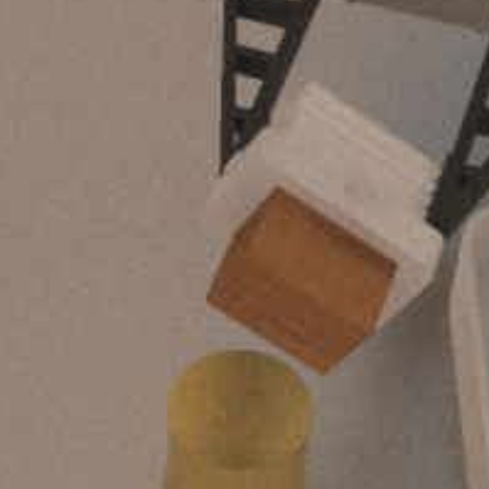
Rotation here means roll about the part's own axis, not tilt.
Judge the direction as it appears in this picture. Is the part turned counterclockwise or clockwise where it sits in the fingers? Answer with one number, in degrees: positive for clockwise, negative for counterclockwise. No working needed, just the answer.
26.2

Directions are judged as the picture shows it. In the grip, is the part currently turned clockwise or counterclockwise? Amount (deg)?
Clockwise, 26.2°
